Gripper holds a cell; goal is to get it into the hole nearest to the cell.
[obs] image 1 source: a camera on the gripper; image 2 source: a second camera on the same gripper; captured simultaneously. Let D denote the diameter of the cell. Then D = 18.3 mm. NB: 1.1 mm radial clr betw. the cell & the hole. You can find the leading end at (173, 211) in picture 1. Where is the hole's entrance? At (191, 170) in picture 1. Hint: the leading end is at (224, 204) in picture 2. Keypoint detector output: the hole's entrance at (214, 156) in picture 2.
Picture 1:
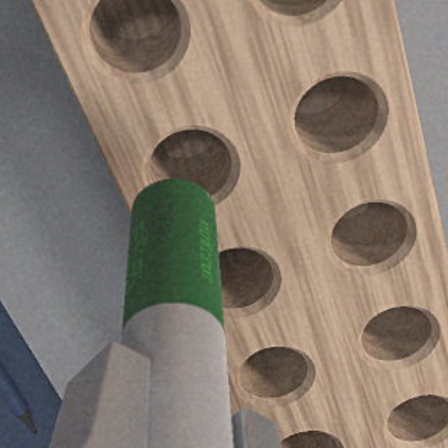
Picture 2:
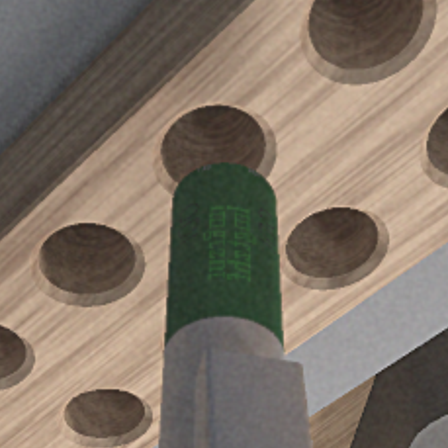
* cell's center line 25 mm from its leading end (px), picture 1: (173, 293)
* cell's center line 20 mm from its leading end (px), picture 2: (224, 283)
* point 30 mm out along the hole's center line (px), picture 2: (235, 263)
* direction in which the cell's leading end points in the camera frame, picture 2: [0.00, -0.77, 0.64]
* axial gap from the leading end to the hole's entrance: 21.3 mm
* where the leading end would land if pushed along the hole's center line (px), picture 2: (210, 130)
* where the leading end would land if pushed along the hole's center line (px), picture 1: (167, 164)

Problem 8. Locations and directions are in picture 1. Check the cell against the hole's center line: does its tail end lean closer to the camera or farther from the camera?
farther

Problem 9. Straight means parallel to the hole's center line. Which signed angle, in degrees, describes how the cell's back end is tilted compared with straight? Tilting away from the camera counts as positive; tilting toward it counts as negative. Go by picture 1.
+5°

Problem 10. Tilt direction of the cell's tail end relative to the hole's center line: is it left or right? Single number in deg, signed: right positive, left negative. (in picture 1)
-5

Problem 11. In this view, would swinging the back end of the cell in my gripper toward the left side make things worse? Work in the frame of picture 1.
Yes

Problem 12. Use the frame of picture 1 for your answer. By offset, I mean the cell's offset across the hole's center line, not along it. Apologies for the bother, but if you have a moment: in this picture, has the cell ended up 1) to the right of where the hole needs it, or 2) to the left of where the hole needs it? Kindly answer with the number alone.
2

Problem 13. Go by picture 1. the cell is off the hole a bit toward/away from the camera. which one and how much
toward, 2.6 mm

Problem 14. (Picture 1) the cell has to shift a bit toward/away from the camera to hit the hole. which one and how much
away, 2.6 mm
